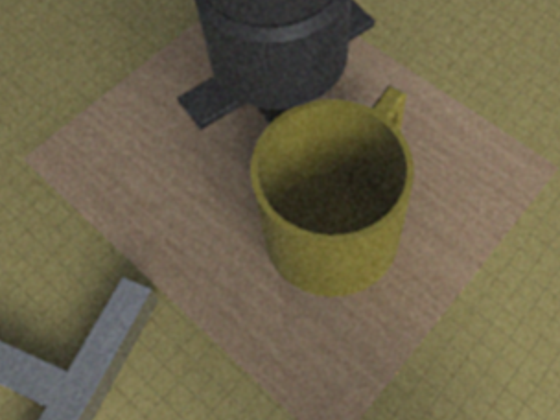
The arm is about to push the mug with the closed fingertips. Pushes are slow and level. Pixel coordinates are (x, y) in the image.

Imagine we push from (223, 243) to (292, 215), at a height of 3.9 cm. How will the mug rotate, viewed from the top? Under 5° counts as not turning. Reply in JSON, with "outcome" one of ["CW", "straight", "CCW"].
{"outcome": "straight"}
